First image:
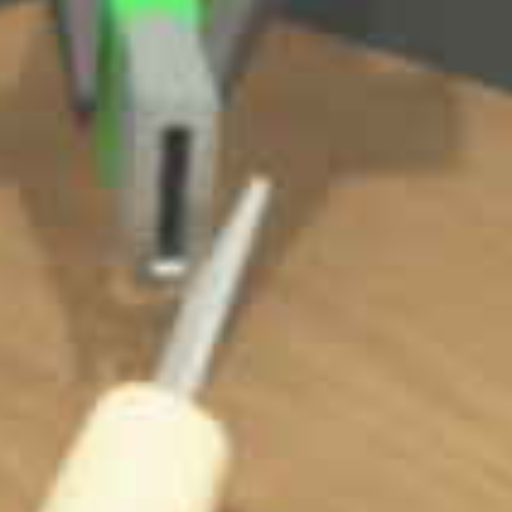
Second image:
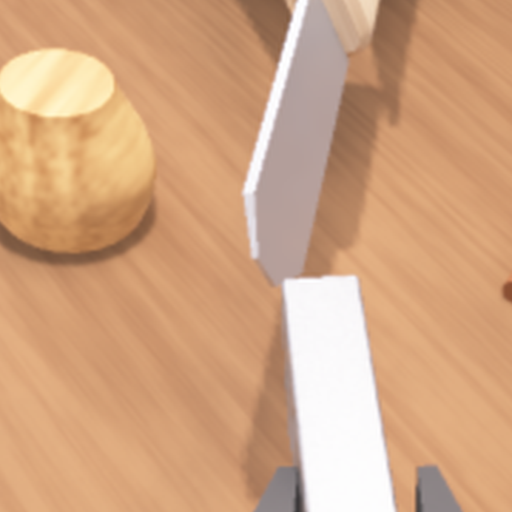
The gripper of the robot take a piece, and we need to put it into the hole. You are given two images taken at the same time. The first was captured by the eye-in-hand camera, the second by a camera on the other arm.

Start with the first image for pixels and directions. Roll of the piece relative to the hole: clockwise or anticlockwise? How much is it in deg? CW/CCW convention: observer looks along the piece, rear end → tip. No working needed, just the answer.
clockwise, 24 deg
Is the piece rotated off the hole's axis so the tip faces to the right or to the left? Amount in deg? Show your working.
Tip at x=237, y=216
50 mm back along its center line: x=168, y=397
If it were straight, that would be at x=290, y=406
The difference has a component of 116.7 px to the left
At about 10.09 px/mm, that's 116.7 / 10.09 = 11.6 mm
Its rear end leans asin(11.6 / 50) = 13° that way, so its tip points to the right
So: right, 13 deg
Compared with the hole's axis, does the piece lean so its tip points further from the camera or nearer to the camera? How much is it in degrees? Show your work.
Tip at x=237, y=216
50 mm back along its center line: x=168, y=397
If it were straight, that would be at x=290, y=406
The difference has a component of 32.7 px nearer to the camera
At about 8.88 px/mm, that's 32.7 / 8.88 = 3.7 mm
Its rear end leans asin(3.7 / 50) = 4° that way, so its tip points further from the camera
So: further, 4 deg
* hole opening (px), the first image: x=172, y=199
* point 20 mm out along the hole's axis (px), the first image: x=185, y=260
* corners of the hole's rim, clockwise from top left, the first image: x=163, y=127, x=190, y=127, x=181, y=267, x=155, y=267
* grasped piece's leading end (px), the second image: x=264, y=273
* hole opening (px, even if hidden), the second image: x=319, y=341
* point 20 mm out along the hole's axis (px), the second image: x=307, y=242
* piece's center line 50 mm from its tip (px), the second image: x=315, y=68
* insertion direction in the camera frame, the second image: [0.13, 0.82, -0.55]
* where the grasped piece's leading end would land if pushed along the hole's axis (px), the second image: x=270, y=334
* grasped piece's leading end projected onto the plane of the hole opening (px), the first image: x=227, y=182
